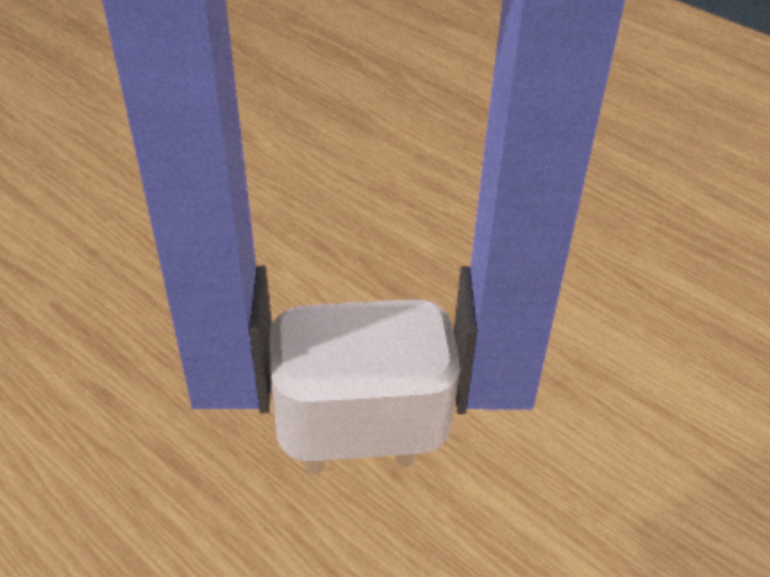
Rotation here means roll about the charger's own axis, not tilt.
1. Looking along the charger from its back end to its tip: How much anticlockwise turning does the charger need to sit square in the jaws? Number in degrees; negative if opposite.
-6
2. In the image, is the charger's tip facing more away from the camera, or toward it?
Away
